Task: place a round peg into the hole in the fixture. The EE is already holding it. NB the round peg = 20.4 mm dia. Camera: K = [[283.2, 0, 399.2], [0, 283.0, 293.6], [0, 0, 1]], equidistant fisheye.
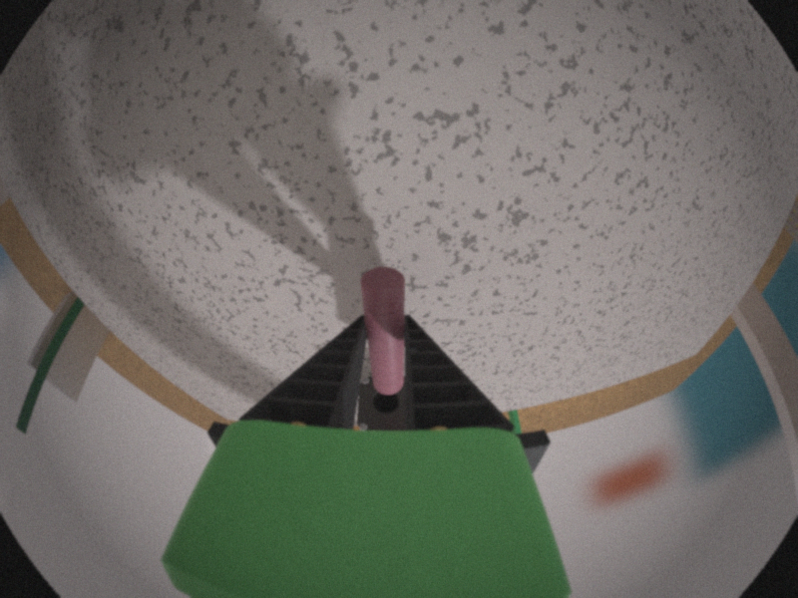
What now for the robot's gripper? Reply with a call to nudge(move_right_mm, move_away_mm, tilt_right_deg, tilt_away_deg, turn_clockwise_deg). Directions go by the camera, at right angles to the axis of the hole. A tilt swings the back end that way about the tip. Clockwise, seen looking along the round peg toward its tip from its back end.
nudge(-3.4, 5.0, -1, -6, 0)
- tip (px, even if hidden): (388,382)
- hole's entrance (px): (385,400)
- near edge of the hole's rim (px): (387,412)
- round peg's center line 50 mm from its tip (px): (385,335)
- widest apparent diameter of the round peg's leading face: 26 px
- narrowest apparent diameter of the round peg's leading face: 21 px
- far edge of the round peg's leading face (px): (387,372)
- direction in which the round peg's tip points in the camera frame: [0.00, 0.76, 0.65]
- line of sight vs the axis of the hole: 22 degrees
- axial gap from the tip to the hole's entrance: 44 mm
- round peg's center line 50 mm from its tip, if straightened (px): (384,342)
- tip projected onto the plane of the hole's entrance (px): (390,405)
